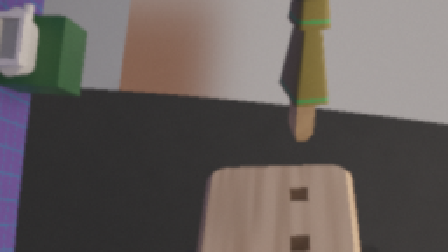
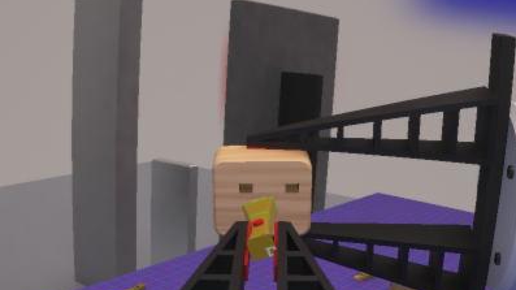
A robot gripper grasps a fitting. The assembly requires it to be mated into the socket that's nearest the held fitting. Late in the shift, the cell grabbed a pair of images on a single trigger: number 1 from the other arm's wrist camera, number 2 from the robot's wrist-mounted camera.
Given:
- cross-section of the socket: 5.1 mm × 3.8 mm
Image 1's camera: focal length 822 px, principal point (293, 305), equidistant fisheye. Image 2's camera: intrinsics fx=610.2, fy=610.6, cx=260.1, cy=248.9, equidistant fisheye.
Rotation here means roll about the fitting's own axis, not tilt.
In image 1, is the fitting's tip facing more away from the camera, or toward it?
away

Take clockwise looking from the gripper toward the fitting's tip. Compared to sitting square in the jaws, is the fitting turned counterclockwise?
yes

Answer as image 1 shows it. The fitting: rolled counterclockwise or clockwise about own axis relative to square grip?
counterclockwise
